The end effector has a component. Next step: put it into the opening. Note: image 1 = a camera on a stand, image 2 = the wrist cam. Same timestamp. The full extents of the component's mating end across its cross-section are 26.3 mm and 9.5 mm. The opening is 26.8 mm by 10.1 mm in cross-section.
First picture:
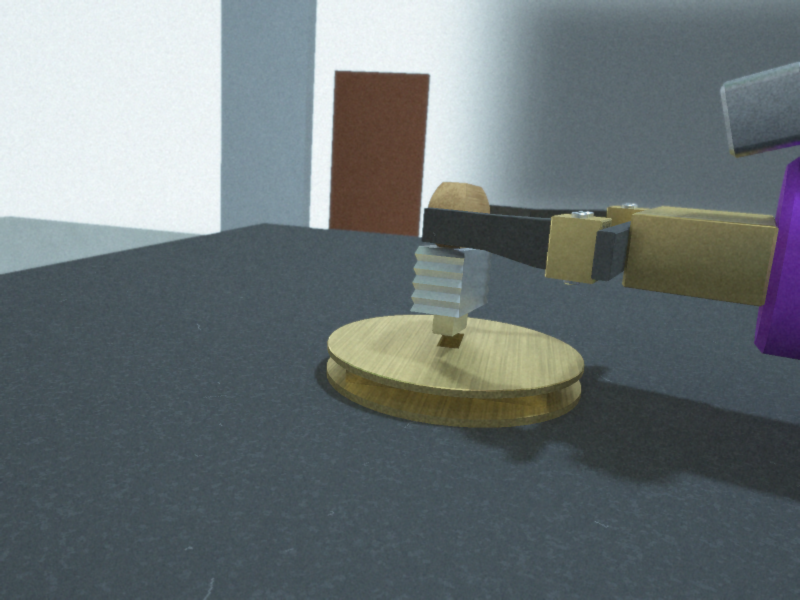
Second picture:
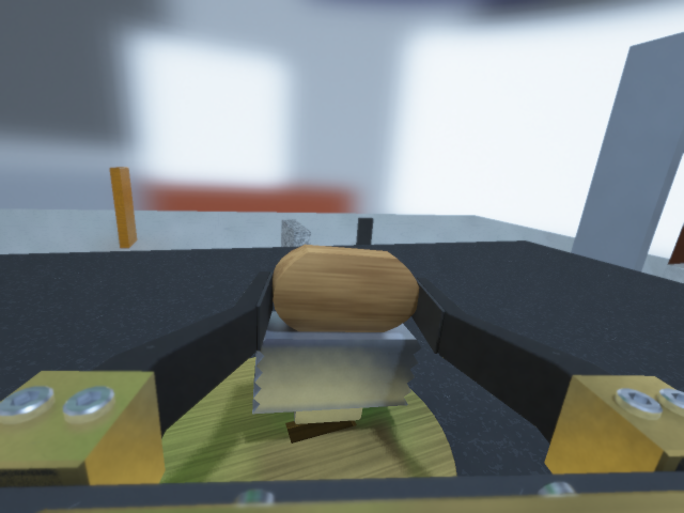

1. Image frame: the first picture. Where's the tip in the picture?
(449, 330)
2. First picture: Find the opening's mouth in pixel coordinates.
(450, 339)
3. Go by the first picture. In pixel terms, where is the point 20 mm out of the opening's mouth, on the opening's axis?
(454, 297)
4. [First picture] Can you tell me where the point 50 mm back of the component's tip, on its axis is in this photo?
(459, 223)
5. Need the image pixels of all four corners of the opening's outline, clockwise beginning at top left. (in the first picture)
(443, 331), (464, 333), (458, 348), (436, 346)
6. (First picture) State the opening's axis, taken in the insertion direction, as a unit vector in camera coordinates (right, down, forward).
[-0.06, 0.97, 0.21]
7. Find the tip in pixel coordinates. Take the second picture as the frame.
(326, 413)
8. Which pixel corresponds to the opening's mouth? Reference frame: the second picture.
(321, 424)
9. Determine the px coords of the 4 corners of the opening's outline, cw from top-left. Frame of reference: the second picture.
(285, 423), (347, 407), (357, 425), (291, 443)
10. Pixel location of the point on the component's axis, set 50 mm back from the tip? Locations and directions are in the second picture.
(343, 298)
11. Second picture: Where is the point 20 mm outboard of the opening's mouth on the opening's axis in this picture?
(324, 381)
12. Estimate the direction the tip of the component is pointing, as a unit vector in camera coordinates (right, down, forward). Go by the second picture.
[-0.14, 0.96, 0.25]
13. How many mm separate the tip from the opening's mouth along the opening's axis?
3.7 mm
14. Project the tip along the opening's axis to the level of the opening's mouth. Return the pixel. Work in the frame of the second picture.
(325, 420)
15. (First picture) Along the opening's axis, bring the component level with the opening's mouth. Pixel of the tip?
(449, 338)
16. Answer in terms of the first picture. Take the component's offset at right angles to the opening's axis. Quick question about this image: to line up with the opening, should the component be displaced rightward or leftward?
It should be displaced rightward.
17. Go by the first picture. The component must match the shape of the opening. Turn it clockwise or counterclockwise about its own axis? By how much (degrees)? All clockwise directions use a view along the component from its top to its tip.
counterclockwise, 9°
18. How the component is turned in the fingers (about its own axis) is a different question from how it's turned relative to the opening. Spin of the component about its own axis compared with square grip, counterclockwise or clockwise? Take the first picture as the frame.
counterclockwise
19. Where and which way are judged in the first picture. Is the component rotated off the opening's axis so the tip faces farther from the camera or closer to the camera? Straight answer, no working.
closer
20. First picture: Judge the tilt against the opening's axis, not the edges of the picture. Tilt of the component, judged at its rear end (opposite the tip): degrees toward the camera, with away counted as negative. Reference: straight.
-4°
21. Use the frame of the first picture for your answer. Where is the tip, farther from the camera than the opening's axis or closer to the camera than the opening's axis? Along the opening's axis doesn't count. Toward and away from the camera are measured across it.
farther
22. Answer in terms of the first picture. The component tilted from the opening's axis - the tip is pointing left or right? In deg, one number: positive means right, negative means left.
-1
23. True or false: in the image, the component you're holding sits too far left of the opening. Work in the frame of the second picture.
False
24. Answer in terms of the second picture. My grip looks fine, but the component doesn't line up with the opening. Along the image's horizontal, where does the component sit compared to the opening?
To the right of it.
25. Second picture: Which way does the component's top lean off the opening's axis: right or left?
right
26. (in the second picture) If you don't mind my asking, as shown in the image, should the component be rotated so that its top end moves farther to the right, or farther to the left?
Its top end should move 4° farther to the left.
